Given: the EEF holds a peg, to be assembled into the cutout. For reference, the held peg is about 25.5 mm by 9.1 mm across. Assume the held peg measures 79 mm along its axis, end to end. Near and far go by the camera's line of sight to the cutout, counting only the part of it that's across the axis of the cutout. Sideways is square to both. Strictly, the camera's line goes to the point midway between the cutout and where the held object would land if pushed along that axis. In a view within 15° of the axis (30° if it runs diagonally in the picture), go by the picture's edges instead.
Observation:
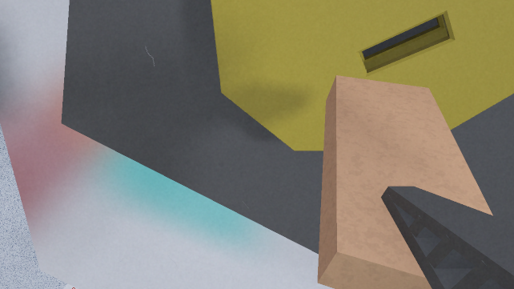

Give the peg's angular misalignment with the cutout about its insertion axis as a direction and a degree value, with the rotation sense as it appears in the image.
clockwise 38 deg
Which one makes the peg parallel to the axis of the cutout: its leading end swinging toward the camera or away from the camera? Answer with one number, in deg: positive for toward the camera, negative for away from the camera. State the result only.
-1
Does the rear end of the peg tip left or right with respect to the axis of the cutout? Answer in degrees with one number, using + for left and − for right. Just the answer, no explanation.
0
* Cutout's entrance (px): [402, 46]
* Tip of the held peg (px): [373, 94]
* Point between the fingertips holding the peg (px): [381, 215]
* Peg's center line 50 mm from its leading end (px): [392, 187]
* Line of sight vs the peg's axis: 24°
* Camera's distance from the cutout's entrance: 17.1 cm
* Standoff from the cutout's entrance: 39.3 mm
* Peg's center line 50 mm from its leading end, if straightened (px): [390, 183]
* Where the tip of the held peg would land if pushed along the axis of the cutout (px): [366, 57]
